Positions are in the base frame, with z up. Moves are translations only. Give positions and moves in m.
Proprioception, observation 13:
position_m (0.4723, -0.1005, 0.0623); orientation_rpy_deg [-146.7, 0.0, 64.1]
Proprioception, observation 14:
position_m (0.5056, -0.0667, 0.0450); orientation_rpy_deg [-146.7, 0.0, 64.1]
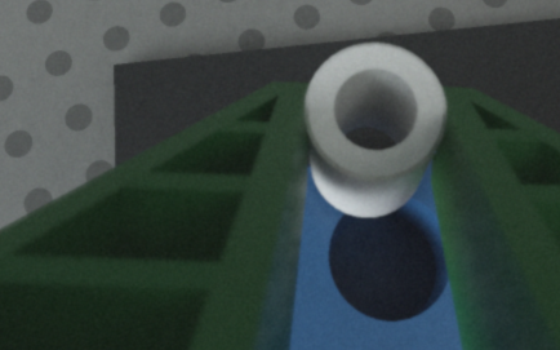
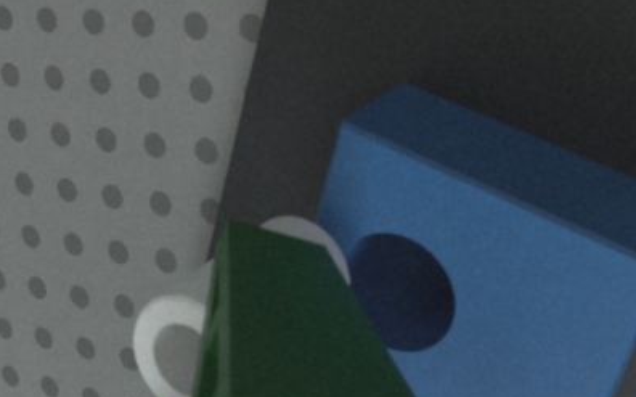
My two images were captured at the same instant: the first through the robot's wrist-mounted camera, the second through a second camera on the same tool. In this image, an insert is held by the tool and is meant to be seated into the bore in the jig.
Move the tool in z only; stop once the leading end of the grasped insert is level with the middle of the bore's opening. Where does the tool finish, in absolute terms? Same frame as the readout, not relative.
(0.5056, -0.0667, 0.0411)

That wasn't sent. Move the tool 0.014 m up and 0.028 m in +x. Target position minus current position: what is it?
(0.0280, 0.0000, 0.0140)
